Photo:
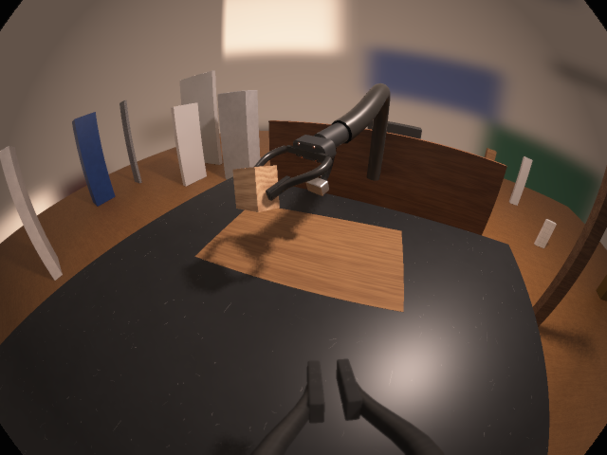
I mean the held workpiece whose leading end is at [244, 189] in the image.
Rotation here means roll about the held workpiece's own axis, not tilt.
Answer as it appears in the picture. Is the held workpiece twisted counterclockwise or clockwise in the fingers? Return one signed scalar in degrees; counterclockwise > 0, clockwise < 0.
15
